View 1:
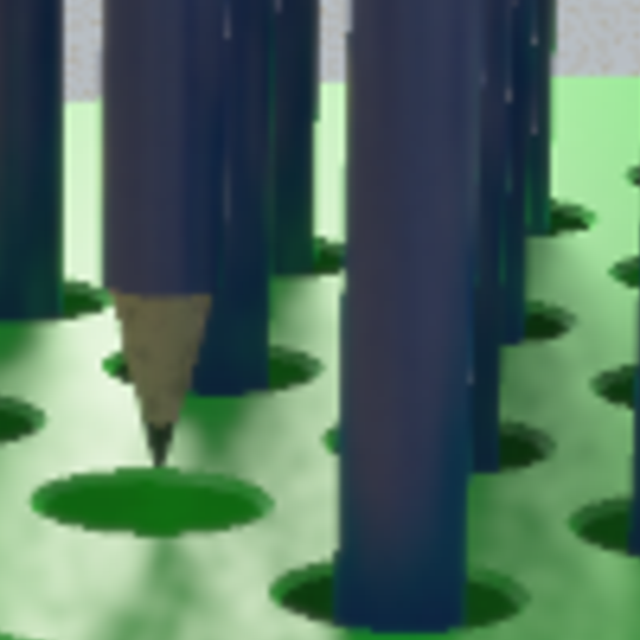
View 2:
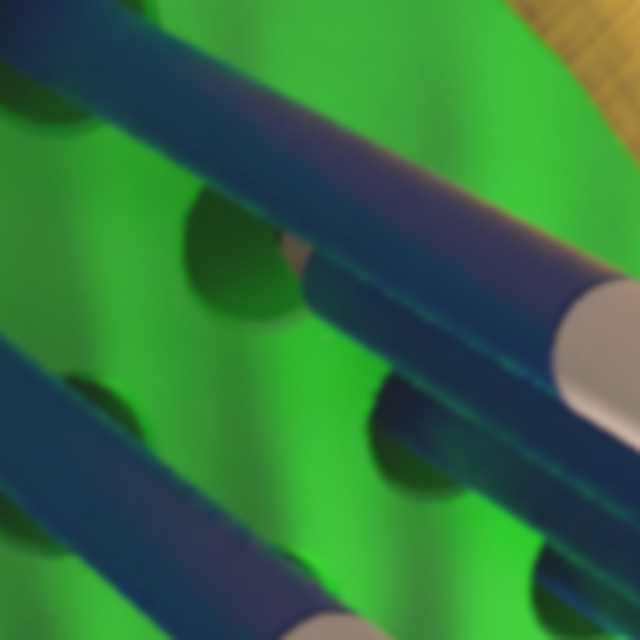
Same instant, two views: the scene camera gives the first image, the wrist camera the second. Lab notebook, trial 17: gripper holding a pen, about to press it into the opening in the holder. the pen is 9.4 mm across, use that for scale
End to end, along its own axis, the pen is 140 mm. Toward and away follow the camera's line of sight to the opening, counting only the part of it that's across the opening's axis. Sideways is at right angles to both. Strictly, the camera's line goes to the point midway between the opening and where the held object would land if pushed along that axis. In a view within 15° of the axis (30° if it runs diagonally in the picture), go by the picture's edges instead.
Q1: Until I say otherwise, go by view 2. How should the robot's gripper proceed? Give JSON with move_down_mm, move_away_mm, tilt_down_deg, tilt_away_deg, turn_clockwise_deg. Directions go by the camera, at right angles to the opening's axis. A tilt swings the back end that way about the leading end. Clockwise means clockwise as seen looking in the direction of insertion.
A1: {"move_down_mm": 1.0, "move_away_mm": 1.4, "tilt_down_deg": 0, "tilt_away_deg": 0, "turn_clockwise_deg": 0}
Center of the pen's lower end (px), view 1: (158, 464)
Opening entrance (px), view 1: (151, 501)
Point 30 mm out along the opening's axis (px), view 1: (157, 112)
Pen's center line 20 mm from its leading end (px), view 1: (162, 204)
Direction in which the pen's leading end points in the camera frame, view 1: [-0.02, 0.96, 0.26]
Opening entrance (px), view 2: (268, 240)
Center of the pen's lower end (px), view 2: (277, 234)
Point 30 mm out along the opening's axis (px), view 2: (419, 333)
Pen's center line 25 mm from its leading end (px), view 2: (404, 312)
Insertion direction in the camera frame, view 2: [-0.61, -0.38, 0.70]
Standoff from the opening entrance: 3.4 mm
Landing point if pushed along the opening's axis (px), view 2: (262, 224)
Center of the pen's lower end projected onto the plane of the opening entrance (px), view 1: (158, 507)
